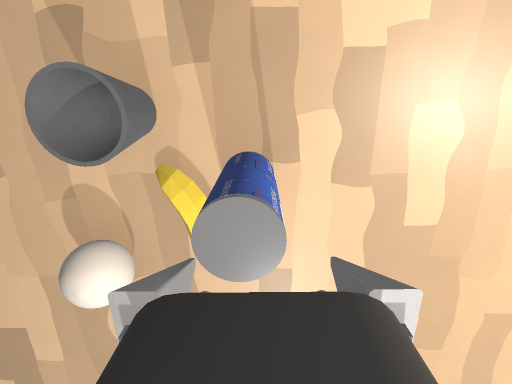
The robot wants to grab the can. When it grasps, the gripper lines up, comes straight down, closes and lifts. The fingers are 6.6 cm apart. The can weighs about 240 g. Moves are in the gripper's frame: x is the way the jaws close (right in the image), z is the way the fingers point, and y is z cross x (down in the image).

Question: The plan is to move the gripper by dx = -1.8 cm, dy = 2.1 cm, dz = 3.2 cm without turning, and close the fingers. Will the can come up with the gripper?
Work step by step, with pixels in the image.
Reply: Open fingertips: (181, 263) and (287, 262)
Their height above the table: 12.1 cm
Way in: clear.
The fingers overlap it by 1.3 cm from their tips.
They meet a corner or a slope.
That's too steep for friction to hold.
Answer: No.

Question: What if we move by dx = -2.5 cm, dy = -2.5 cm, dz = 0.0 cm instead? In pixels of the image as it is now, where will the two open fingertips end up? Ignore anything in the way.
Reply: (137, 215) and (279, 213)

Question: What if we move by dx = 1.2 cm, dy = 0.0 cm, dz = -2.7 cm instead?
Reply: (209, 299) and (376, 297)

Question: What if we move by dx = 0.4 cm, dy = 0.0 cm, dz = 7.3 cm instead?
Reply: (222, 207) and (311, 205)

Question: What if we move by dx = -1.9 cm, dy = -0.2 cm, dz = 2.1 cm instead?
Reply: (170, 238) and (287, 237)
